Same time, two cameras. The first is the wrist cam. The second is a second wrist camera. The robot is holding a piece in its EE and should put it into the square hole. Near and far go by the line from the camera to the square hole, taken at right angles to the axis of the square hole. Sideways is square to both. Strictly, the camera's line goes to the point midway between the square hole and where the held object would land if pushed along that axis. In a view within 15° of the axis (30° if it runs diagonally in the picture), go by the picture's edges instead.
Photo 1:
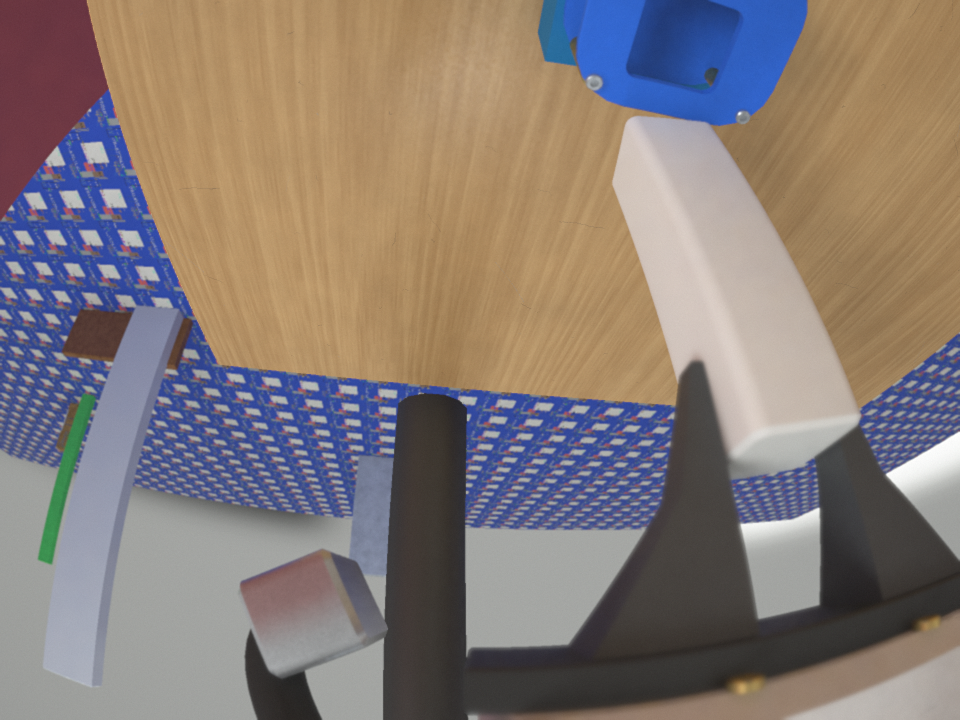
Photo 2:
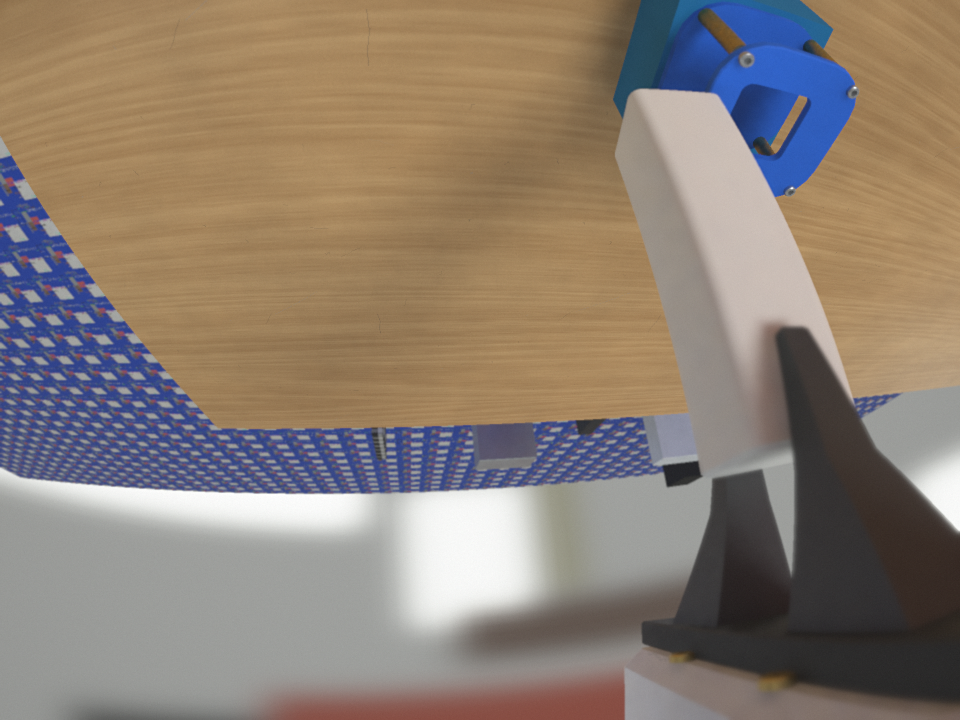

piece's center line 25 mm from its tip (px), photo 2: (700, 204)
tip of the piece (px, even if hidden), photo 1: (660, 154)
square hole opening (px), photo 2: (763, 125)
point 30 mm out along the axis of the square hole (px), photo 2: (817, 208)
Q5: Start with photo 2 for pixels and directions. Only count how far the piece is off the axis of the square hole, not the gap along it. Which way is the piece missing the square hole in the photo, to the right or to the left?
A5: It's missing it to the left.
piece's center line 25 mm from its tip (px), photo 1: (694, 222)
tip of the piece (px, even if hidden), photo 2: (665, 125)
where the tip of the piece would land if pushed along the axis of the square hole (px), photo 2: (661, 118)
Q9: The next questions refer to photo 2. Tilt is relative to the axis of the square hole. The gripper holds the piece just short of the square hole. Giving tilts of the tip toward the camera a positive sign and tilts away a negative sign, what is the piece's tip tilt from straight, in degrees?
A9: +3°
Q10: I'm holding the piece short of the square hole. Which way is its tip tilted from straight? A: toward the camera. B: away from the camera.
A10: A
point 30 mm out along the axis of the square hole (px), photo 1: (735, 109)
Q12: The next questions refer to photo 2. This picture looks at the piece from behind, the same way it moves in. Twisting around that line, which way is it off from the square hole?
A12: Counterclockwise.
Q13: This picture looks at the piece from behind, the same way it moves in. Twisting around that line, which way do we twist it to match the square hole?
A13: Clockwise.
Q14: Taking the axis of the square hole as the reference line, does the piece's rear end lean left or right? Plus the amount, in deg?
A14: 3 degrees left
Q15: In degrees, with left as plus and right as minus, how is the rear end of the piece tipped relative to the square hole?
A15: +3°
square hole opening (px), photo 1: (685, 43)
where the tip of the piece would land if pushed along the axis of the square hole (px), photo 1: (657, 148)
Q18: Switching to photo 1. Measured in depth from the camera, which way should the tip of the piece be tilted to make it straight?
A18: Away from the camera
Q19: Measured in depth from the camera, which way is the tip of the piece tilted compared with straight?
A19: Toward the camera
